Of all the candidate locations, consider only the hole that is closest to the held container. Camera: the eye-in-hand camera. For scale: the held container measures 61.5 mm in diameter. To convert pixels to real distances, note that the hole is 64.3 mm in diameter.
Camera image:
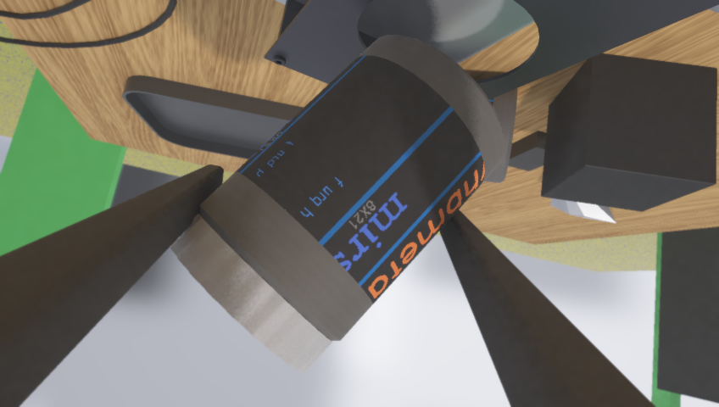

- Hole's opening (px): (444, 42)
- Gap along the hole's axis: 23 mm
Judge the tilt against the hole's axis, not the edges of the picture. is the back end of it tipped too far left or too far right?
left
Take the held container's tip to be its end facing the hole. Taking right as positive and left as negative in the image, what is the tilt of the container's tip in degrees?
33°
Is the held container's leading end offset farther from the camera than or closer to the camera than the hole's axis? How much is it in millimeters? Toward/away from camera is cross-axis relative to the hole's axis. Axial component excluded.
3 mm farther
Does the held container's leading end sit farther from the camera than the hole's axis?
Yes
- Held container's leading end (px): (435, 104)
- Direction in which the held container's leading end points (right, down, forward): [0.68, -0.70, 0.21]
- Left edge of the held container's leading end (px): (376, 61)
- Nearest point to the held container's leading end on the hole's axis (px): (436, 100)
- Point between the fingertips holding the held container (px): (333, 199)
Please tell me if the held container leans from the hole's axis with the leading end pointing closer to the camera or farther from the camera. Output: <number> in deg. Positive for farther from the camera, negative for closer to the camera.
7
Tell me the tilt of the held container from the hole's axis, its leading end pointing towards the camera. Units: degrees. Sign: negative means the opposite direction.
-7
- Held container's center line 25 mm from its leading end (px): (389, 152)
